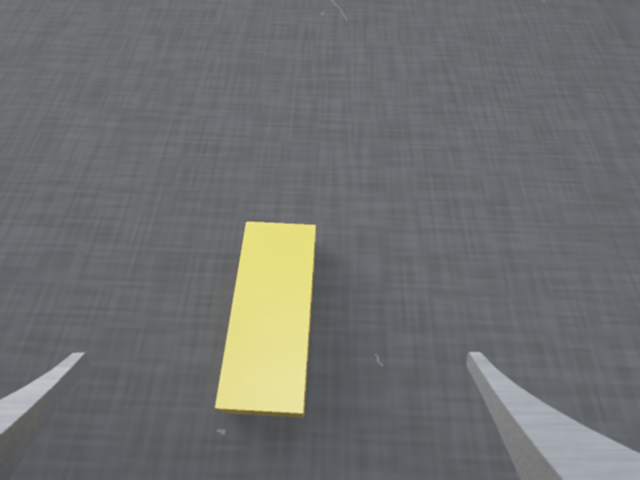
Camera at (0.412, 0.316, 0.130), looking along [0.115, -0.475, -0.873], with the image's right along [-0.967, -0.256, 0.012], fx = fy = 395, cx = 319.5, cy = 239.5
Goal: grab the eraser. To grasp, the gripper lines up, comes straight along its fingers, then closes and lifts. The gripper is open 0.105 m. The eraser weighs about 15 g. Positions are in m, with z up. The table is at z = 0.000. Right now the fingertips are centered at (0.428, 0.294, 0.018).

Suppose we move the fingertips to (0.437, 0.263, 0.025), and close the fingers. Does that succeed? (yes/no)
no

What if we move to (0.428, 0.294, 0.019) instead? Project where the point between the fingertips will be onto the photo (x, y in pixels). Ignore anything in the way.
(276, 357)

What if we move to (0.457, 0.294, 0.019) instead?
(180, 330)
